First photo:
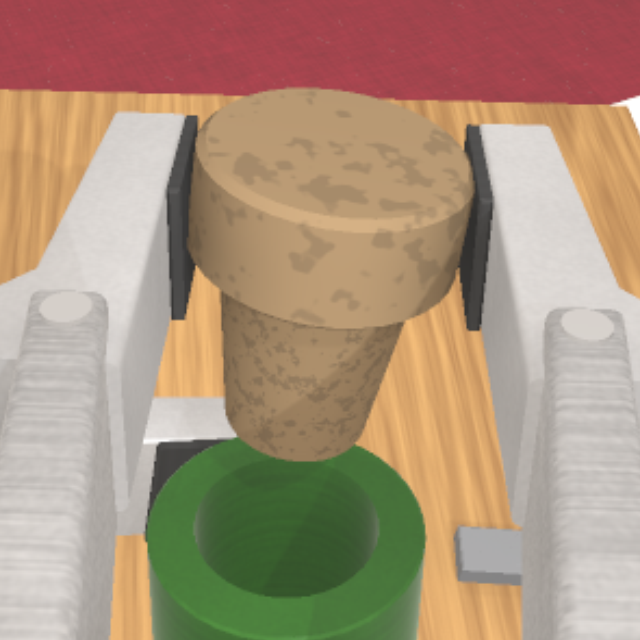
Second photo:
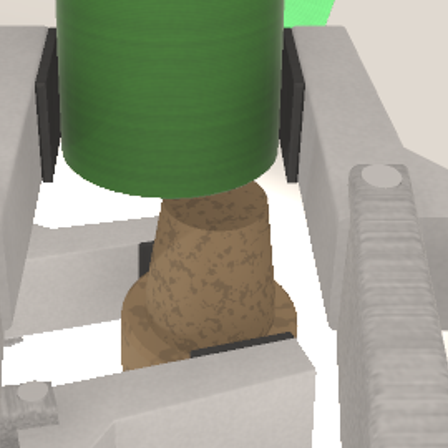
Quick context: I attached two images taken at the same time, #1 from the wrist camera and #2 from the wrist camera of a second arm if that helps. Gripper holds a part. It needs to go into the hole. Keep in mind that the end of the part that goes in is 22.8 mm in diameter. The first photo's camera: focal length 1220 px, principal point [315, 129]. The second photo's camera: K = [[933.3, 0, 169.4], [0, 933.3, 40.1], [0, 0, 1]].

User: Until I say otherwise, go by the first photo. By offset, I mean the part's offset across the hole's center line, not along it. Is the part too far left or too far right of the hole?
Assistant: right

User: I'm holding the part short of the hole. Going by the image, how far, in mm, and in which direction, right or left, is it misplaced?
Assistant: 1 mm, right

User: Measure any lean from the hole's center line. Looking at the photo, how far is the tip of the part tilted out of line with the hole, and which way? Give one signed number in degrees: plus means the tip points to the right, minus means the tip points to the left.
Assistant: -6°

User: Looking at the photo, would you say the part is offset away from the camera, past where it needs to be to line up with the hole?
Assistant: Yes
